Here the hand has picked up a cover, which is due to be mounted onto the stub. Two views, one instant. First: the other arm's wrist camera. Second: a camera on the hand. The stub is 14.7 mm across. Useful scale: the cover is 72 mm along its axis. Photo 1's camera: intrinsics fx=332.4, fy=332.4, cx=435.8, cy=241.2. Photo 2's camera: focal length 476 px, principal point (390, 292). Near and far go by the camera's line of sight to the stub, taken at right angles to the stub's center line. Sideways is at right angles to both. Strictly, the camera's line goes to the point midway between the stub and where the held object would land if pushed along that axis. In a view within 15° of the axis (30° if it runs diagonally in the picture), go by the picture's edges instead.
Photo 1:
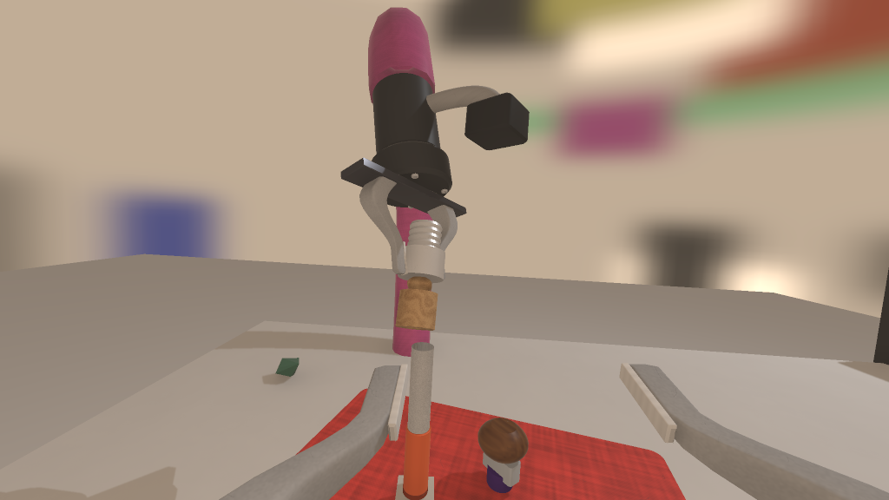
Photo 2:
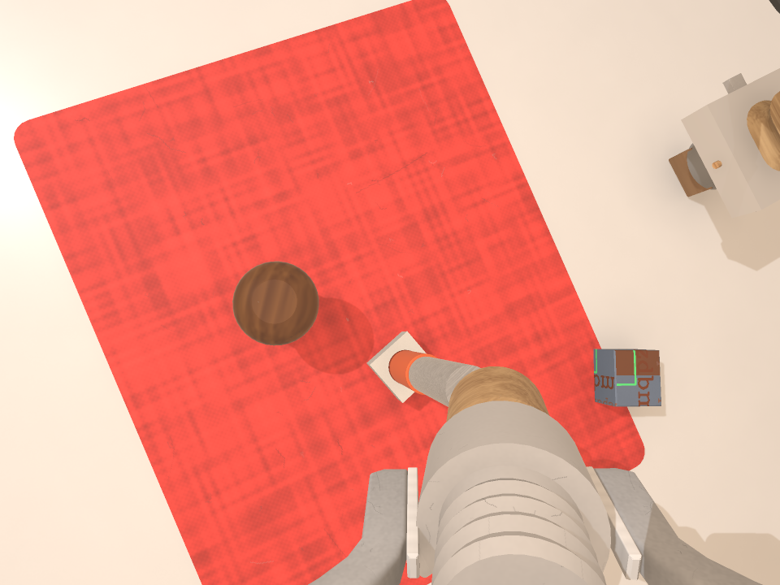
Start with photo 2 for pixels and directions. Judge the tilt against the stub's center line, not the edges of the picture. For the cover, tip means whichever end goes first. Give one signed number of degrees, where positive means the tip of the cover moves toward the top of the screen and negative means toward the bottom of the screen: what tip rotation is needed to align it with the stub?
-19

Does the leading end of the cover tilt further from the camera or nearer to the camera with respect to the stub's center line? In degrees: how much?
further, 13 deg

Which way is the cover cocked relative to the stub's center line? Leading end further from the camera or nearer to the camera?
further

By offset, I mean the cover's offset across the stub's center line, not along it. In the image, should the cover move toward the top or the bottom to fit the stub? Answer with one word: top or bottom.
top

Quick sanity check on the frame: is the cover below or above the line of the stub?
Below

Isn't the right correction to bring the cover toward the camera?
Yes

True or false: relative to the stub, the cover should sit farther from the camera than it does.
False
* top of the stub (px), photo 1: (422, 346)
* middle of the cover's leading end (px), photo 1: (415, 328)
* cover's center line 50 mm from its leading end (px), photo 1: (423, 254)
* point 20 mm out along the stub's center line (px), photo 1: (424, 316)
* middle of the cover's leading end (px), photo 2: (496, 411)
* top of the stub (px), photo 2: (469, 390)
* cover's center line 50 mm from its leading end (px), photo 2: (509, 524)
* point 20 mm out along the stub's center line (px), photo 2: (495, 399)
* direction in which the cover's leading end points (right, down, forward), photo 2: [0.17, -0.14, 0.98]
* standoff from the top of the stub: 11.7 mm
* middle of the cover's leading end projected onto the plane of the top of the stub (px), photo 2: (481, 405)
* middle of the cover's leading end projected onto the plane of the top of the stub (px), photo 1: (414, 345)

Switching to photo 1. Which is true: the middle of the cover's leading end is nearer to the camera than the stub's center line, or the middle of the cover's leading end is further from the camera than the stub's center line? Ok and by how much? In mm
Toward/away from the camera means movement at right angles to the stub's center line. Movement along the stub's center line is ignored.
further, 0.5 mm
